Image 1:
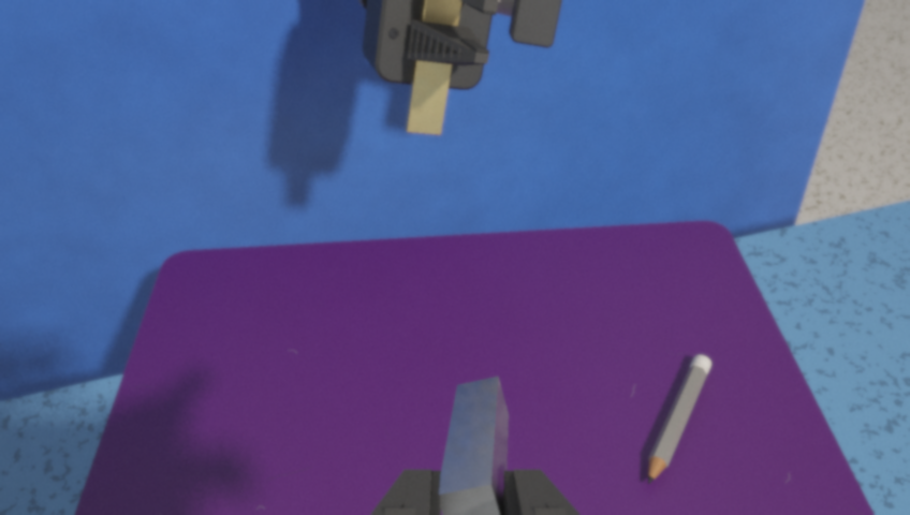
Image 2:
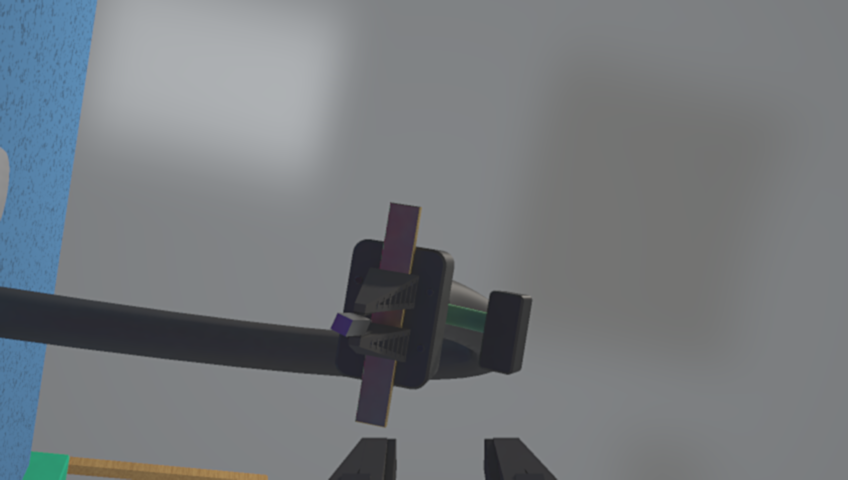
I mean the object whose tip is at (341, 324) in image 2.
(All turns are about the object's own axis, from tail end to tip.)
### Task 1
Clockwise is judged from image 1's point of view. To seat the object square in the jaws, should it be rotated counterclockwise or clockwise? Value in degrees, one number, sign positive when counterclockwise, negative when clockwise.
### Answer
-15
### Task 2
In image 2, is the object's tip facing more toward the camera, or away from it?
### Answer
Toward
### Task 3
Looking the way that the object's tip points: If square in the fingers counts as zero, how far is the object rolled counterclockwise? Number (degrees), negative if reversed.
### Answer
+15
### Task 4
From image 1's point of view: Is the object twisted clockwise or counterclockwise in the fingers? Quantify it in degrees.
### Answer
15° counterclockwise
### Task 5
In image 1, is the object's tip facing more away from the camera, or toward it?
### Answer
Away
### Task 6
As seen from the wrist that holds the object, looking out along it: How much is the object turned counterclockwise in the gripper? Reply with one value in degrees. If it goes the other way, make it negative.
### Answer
+15
